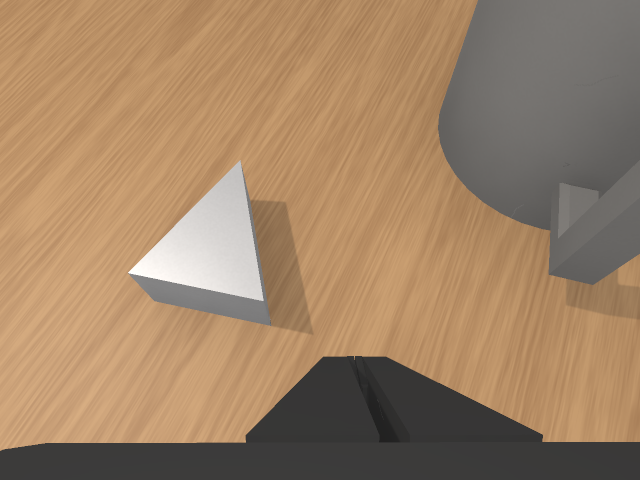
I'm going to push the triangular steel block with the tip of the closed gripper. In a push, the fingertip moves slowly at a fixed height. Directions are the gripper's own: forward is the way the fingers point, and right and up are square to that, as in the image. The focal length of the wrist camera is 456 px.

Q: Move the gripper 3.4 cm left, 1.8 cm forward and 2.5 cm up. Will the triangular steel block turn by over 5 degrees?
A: Yes.

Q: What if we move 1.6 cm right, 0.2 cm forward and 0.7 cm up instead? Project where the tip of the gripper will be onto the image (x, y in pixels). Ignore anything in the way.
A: (412, 354)

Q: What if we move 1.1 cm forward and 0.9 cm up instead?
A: (351, 334)
